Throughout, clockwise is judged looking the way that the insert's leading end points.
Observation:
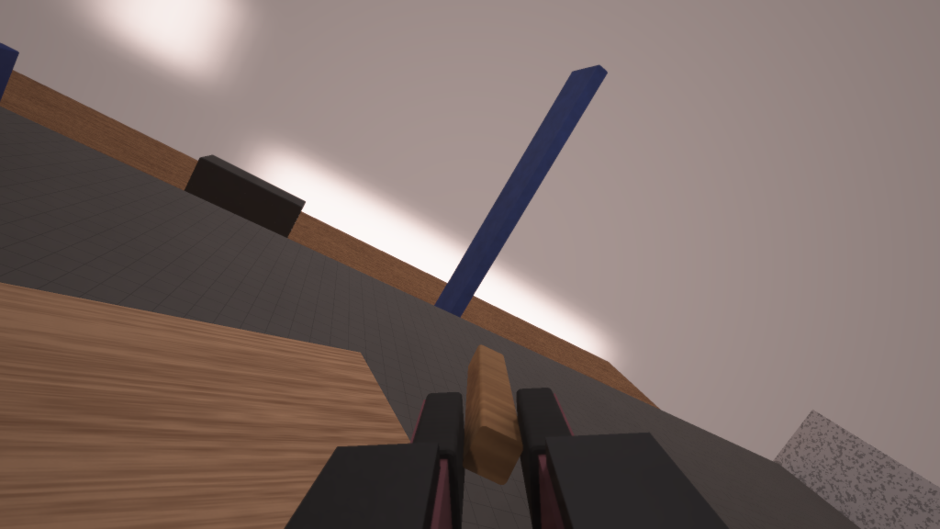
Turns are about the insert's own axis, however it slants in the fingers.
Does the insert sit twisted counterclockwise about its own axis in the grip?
no
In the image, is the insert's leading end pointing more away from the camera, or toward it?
away
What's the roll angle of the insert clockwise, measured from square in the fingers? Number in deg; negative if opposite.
29
